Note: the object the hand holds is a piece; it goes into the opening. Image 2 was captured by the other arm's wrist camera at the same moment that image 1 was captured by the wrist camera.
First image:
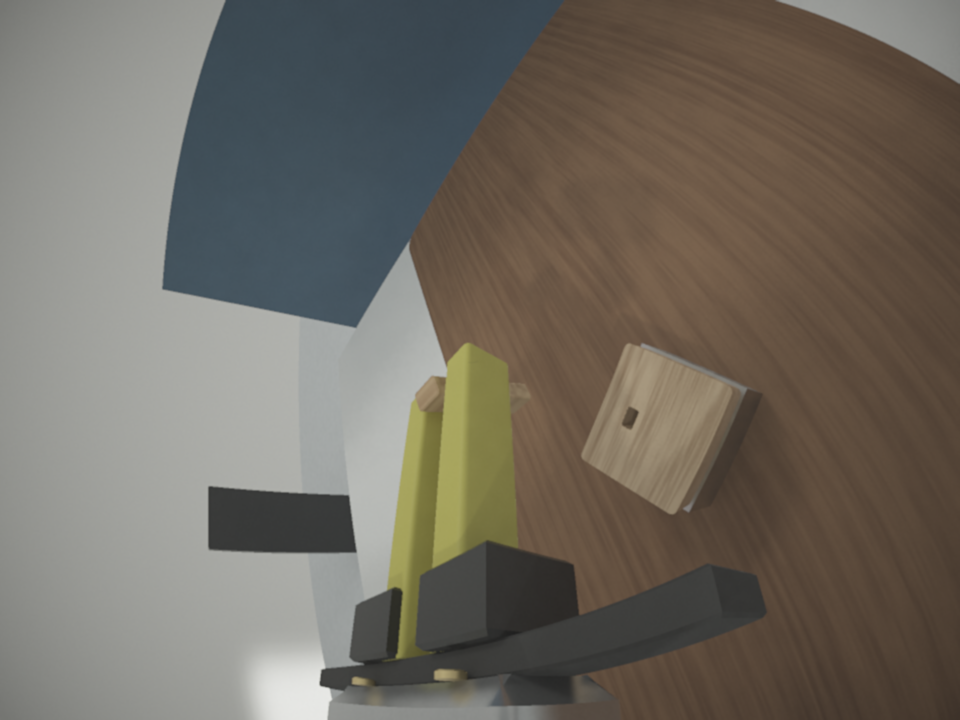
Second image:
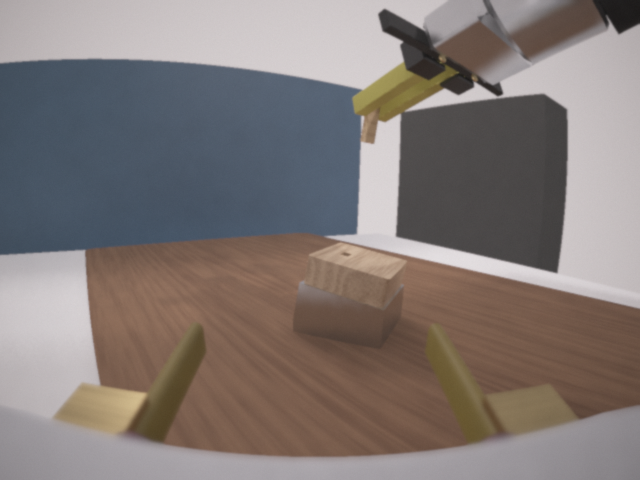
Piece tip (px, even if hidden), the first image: (518, 399)
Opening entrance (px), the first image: (630, 418)
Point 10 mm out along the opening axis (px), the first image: (620, 418)
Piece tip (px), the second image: (367, 142)
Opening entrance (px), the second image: (346, 254)
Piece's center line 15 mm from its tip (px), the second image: (370, 123)
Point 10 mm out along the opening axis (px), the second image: (348, 241)
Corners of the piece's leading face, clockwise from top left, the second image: (360, 141), (364, 141), (374, 144), (369, 143)
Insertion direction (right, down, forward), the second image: [-0.18, 0.96, 0.22]
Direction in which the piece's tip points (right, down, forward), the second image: [-0.16, 0.96, 0.22]
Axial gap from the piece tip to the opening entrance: 83.6 mm
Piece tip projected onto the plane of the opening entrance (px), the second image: (345, 251)
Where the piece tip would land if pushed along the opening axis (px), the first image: (630, 404)

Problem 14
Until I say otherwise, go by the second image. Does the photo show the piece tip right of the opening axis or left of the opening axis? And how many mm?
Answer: 0.5 mm left

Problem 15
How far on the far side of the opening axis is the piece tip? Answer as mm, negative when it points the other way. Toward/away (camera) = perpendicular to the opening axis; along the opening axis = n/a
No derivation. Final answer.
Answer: 6.8

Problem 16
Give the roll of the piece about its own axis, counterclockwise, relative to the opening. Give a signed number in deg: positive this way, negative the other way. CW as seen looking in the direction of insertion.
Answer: -32

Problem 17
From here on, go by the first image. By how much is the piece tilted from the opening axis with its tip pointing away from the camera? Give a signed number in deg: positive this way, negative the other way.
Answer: -1
